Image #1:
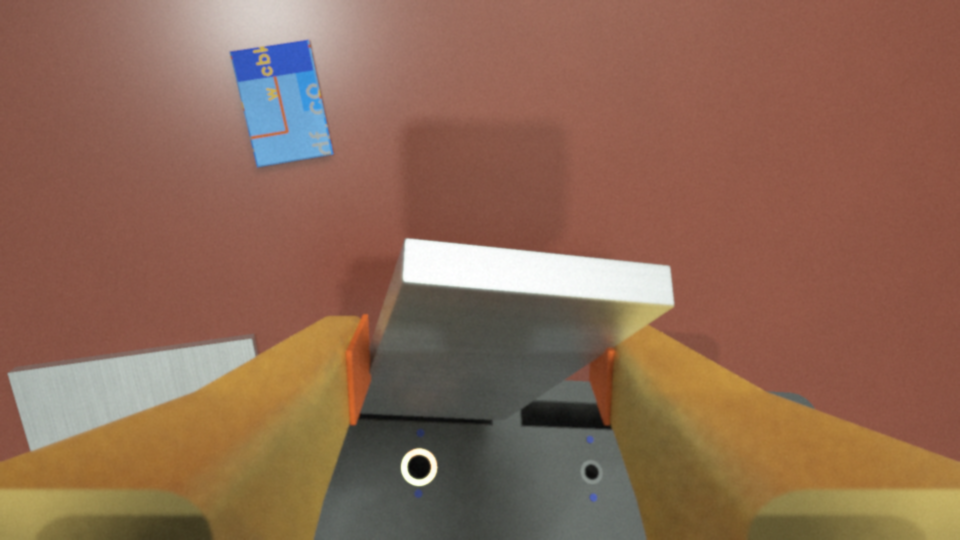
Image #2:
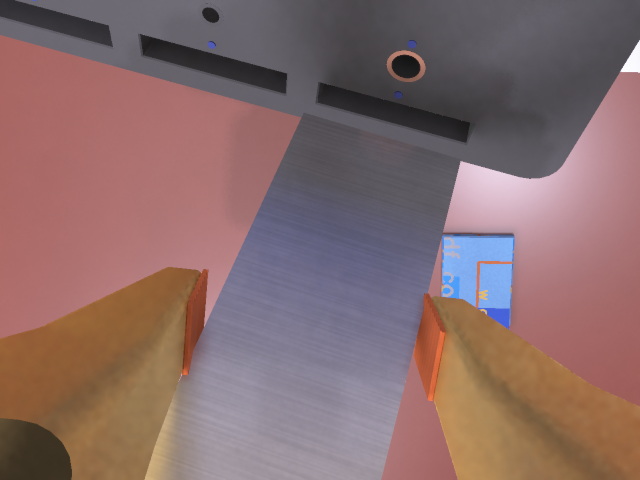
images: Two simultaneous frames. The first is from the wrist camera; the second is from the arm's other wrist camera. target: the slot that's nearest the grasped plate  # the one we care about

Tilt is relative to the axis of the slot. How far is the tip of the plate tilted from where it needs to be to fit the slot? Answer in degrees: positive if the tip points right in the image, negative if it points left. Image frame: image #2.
+2°
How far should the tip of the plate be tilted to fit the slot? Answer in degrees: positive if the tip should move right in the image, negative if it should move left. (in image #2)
-2°
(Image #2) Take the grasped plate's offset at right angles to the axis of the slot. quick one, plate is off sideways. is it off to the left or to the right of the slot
to the left
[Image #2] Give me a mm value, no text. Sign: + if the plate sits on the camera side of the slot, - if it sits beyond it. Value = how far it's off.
1.6
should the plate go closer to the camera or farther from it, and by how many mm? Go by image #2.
farther from the camera, 1.6 mm
